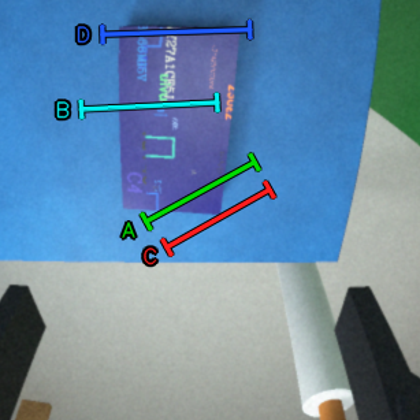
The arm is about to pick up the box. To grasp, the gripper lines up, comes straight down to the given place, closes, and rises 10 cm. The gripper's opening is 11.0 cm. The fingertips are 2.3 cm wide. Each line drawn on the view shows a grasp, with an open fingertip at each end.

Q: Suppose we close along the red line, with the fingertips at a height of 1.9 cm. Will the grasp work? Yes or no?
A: No
